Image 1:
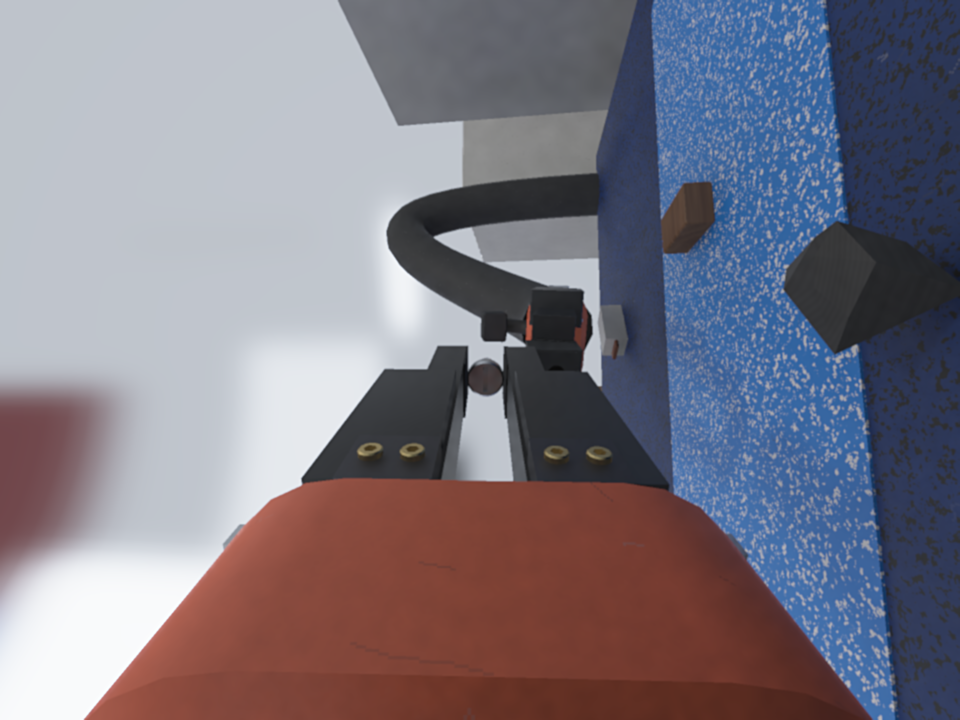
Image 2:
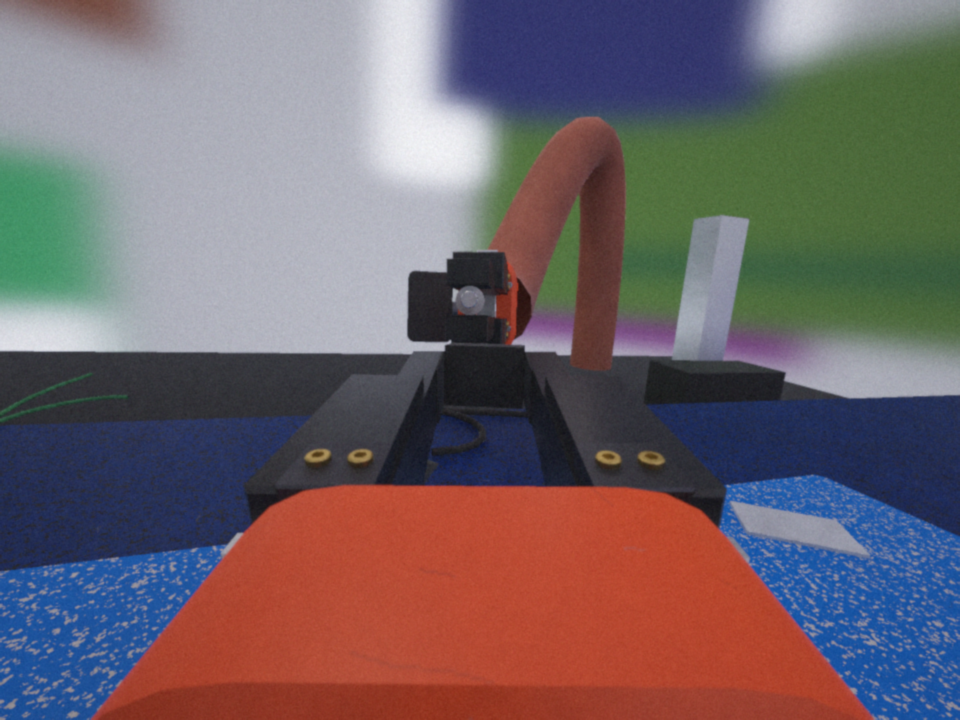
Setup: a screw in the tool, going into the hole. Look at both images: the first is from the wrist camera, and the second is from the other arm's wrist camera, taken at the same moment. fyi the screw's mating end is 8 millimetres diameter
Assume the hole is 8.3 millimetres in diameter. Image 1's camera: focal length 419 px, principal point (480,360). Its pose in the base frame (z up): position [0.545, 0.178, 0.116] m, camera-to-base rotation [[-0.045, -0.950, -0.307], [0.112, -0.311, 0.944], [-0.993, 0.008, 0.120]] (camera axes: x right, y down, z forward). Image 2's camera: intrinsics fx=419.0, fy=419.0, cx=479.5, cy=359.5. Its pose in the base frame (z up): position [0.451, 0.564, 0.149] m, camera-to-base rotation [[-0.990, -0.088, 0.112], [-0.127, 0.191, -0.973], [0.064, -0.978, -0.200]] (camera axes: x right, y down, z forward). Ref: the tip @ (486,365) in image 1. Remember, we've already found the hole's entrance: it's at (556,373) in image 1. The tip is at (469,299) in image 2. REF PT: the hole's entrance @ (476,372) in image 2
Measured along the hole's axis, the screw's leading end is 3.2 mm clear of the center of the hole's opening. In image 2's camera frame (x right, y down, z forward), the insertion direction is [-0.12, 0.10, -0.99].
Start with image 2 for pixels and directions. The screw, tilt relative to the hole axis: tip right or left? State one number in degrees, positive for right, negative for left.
7.2

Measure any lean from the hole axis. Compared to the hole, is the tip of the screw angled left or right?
Right.

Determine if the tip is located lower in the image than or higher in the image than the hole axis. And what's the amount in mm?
Higher, 34.1 mm

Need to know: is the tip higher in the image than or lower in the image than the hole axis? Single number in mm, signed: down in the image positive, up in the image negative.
-34.1
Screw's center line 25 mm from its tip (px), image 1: (485,377)
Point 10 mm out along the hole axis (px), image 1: (559,380)
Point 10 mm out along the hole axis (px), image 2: (479,369)
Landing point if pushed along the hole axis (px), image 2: (468,299)
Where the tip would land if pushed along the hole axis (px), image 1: (486,363)

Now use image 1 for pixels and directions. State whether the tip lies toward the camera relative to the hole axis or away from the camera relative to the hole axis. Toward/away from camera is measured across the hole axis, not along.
Toward

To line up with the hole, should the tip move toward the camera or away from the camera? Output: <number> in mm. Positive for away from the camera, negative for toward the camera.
13.2
